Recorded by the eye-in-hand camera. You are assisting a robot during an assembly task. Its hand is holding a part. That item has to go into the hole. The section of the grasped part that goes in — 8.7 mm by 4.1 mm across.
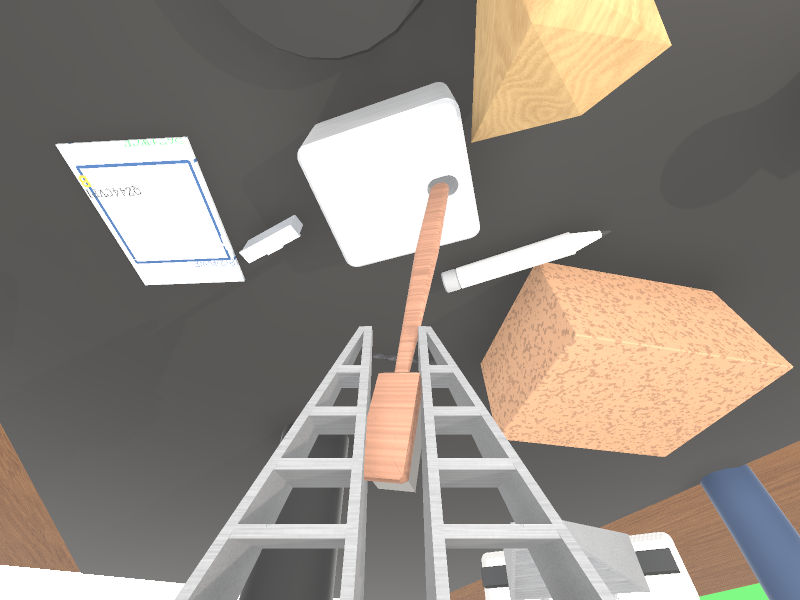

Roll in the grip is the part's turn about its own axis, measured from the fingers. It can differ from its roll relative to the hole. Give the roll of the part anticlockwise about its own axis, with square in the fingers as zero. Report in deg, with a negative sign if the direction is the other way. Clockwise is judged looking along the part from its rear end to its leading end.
17
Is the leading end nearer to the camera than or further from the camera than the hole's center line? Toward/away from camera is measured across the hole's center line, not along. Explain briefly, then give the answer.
Leading end at [440, 185], hole at [442, 187]
Gap along the axis ≈ 0.7 mm
Pushed straight in, it lands at [440, 184]
Its miss has a component of 2.9 px nearer to the camera
Scale that way ≈ 2.01 px/mm
Offset = 2.9 / 2.01 = 1.4 mm
Answer: nearer
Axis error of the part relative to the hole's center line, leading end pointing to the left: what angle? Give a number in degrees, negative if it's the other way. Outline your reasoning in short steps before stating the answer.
Leading end at [440, 185]
50 mm back along its center line: [427, 247]
If it were straight, that would be at [453, 240]
The difference has a component of 26.4 px to the left
At about 2.77 px/mm, that's 26.4 / 2.77 = 9.5 mm
Its rear end leans asin(9.5 / 50) = 11° that way, so its leading end points to the right
Answer: -11
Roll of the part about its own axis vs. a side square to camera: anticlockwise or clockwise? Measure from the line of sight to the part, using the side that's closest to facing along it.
anticlockwise
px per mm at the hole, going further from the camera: 2.0
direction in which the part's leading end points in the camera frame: [0.18, -0.68, 0.71]
